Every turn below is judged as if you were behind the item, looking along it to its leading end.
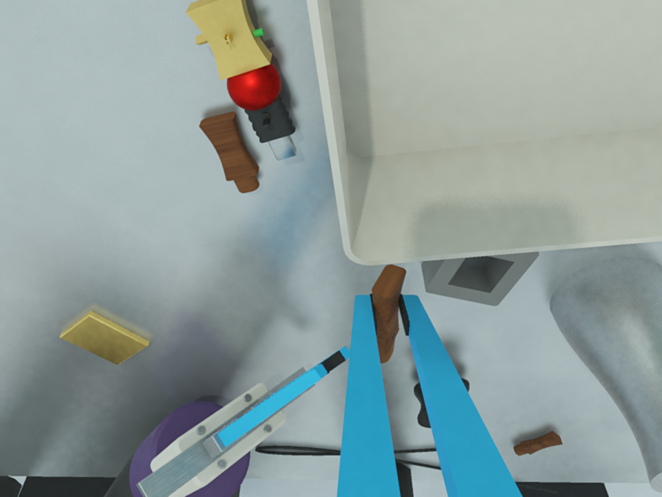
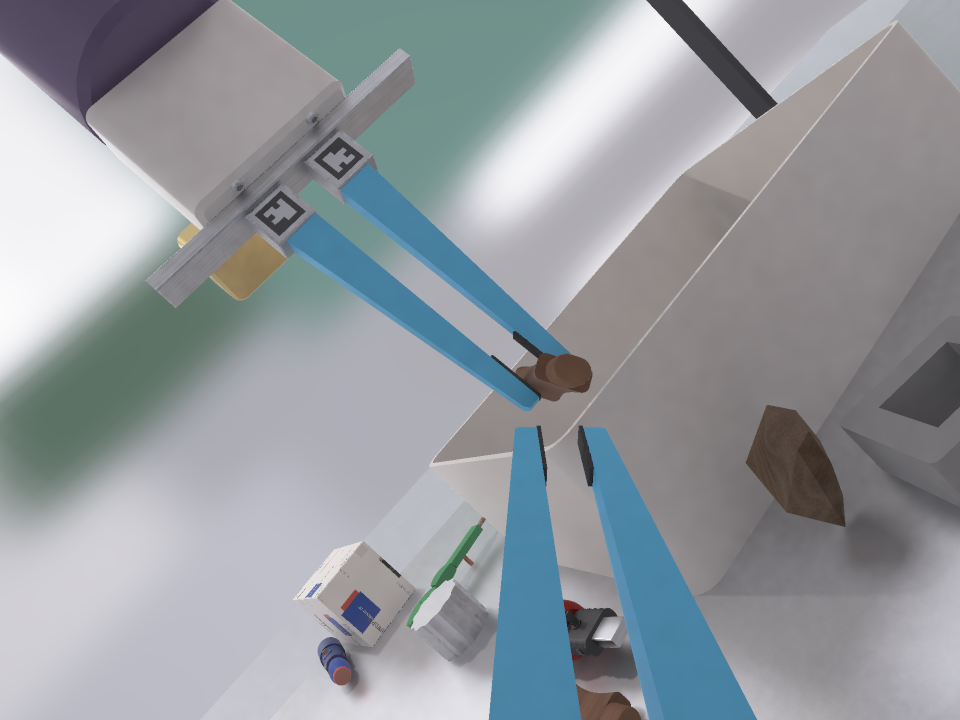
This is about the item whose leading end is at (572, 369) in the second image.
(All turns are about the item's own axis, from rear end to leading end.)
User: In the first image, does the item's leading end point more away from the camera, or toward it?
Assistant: away
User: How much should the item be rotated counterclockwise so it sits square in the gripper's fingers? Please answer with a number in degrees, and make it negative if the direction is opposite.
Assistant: 26
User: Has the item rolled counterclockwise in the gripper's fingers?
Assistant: no
